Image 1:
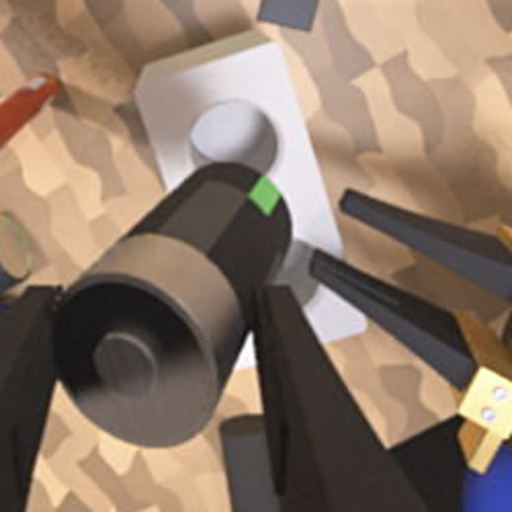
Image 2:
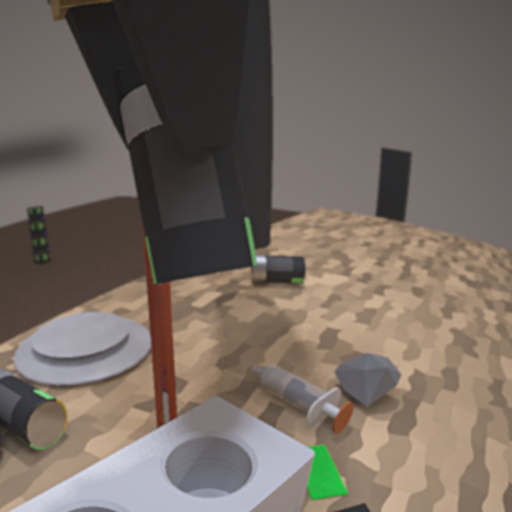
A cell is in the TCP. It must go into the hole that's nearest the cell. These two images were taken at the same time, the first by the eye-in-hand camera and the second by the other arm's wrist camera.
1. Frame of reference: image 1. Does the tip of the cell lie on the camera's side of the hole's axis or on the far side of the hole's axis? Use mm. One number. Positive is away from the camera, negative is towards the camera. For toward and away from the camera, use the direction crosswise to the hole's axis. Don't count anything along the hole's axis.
-3.7
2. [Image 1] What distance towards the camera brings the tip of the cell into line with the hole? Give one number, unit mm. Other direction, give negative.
-3.7
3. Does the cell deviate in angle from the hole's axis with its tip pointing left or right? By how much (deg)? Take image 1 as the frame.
right, 21.0 deg
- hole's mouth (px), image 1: (234, 147)
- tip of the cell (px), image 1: (231, 220)
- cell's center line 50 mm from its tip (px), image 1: (153, 326)
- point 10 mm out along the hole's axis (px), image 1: (236, 155)
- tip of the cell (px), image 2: (205, 275)
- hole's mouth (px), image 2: (208, 461)
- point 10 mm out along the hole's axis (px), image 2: (208, 442)
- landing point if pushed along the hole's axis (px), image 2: (206, 449)
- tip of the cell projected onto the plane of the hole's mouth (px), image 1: (217, 142)
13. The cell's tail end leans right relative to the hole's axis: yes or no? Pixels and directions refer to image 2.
no
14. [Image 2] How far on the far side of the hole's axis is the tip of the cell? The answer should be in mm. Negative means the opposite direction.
7.0
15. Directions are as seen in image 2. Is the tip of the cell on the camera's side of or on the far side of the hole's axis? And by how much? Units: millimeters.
far side, 7.0 mm
